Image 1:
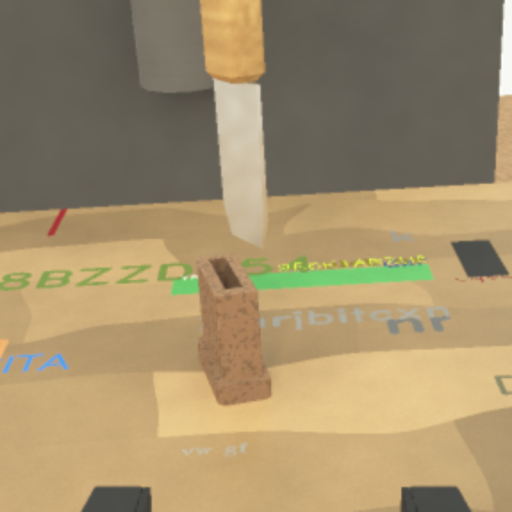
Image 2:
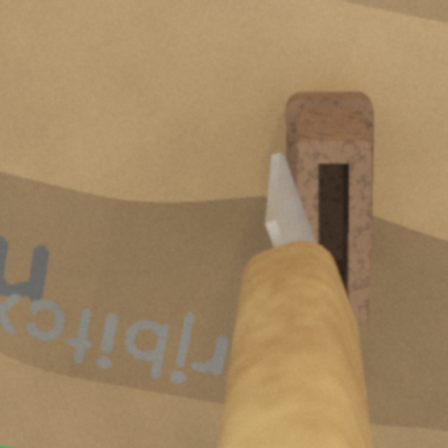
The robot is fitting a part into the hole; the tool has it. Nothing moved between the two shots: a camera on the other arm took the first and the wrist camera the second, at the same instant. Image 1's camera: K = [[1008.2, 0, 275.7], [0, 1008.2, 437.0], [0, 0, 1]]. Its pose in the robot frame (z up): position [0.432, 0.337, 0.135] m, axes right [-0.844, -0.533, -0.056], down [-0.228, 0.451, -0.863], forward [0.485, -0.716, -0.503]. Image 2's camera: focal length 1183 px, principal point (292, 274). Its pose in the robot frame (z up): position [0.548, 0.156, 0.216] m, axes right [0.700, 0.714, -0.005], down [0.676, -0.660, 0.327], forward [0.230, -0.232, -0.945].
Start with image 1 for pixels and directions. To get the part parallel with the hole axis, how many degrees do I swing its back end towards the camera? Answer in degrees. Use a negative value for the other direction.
-0.1
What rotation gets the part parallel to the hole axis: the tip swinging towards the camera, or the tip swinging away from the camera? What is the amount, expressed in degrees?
towards, 0.1°
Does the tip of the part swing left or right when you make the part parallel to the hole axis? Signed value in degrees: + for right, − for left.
0.0
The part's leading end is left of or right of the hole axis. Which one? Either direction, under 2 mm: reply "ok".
right
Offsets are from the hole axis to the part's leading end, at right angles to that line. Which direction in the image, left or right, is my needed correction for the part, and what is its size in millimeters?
Left, 6.8 mm
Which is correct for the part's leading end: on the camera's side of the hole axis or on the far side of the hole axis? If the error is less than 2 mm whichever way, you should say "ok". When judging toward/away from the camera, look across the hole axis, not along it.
camera's side
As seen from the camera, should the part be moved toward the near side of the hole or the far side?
far
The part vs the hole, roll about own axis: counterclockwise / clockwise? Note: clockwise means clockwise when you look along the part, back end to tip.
counterclockwise
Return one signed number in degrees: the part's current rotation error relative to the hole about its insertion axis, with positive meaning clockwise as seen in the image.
-19.0
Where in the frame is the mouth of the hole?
(225, 272)
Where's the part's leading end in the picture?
(247, 241)
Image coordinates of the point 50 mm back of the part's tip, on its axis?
(233, 45)
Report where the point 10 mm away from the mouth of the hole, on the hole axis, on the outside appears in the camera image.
(222, 238)
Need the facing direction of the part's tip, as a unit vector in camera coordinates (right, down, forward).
[0.06, 0.86, 0.50]
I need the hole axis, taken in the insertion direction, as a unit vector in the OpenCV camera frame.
[0.06, 0.86, 0.50]
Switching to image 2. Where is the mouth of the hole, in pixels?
(333, 236)
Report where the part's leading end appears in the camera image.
(300, 205)
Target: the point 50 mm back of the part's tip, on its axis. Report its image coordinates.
(300, 327)
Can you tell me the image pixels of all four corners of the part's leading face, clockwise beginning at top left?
(280, 158), (284, 157), (318, 250), (314, 251)
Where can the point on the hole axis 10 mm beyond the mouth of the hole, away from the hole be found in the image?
(335, 256)
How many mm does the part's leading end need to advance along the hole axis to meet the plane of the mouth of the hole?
11.4 mm
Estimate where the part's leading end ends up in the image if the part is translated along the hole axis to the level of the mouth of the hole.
(299, 185)
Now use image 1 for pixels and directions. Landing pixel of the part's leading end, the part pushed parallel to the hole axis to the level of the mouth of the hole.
(250, 280)
